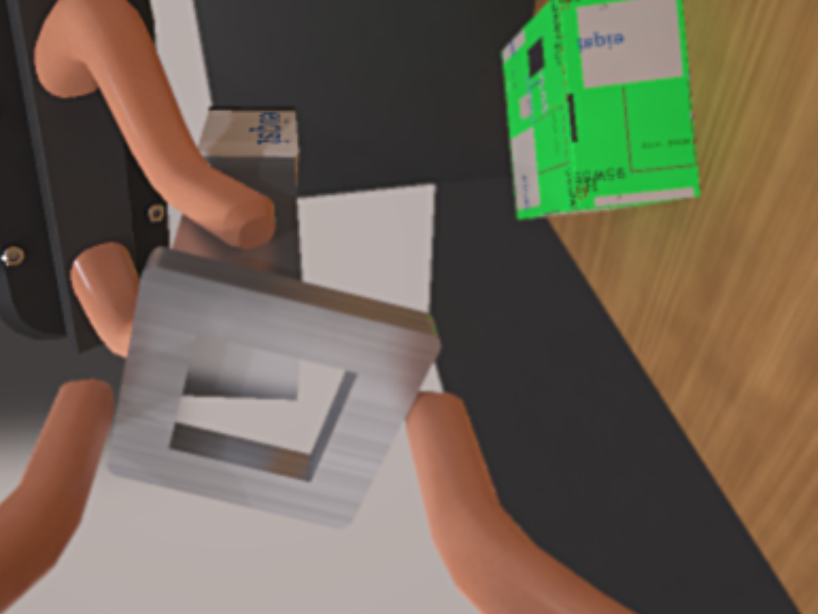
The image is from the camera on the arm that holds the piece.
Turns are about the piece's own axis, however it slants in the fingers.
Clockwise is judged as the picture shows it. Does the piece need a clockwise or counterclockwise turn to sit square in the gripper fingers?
Counterclockwise

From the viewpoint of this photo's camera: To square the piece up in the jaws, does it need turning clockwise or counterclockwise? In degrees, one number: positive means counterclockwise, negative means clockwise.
14

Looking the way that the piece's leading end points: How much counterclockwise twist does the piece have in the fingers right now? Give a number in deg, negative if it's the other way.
-14

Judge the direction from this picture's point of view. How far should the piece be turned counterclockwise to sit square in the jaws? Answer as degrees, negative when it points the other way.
14
